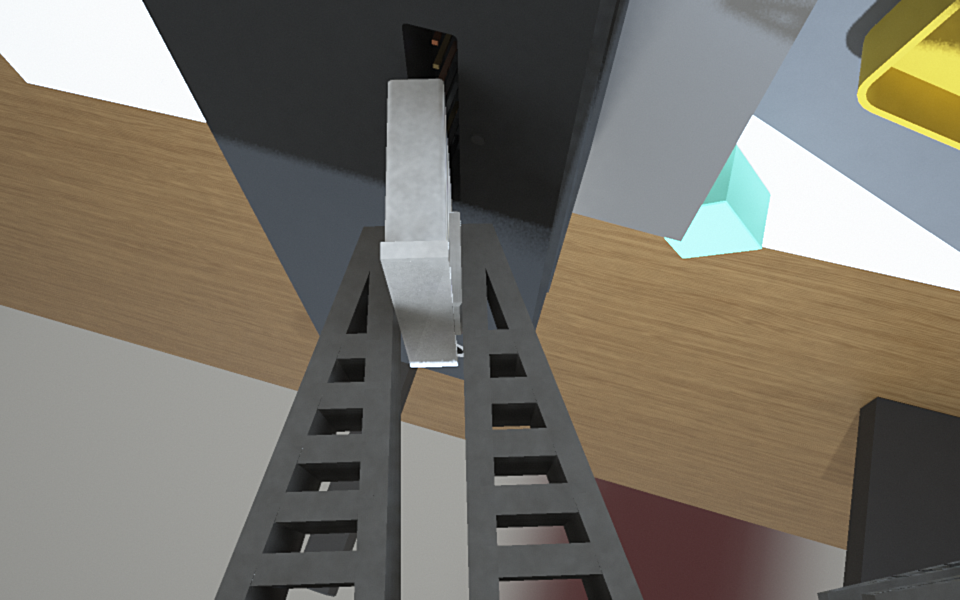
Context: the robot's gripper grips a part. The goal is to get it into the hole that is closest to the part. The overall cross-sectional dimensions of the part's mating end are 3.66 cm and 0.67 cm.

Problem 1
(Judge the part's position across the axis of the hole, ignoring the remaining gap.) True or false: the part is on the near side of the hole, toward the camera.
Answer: False
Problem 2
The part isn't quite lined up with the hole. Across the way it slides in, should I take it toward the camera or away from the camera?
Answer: toward
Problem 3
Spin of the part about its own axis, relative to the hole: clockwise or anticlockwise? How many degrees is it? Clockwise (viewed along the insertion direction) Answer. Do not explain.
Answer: 0°
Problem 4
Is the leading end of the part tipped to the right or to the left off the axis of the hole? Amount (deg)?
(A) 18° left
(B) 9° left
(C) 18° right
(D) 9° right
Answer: A
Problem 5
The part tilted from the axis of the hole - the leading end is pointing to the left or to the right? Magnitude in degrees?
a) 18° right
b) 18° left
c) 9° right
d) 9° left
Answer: b
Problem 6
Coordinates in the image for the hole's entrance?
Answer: [435, 126]
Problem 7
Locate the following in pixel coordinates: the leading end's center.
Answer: [425, 163]
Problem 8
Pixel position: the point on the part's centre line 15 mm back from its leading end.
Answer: [425, 257]
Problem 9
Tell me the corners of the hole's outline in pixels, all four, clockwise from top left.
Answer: [401, 22], [457, 35], [460, 202], [420, 191]
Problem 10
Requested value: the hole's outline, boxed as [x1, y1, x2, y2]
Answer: [401, 22, 460, 202]
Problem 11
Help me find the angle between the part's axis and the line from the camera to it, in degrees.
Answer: 57
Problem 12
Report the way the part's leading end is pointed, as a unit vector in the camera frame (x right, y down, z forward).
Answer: [-0.03, -0.92, 0.39]
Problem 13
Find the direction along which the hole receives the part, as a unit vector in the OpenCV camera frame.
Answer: [0.29, -0.87, 0.39]
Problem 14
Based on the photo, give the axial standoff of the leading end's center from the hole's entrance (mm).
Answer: 3.6
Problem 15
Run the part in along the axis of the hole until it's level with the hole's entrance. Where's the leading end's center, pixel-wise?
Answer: [433, 143]
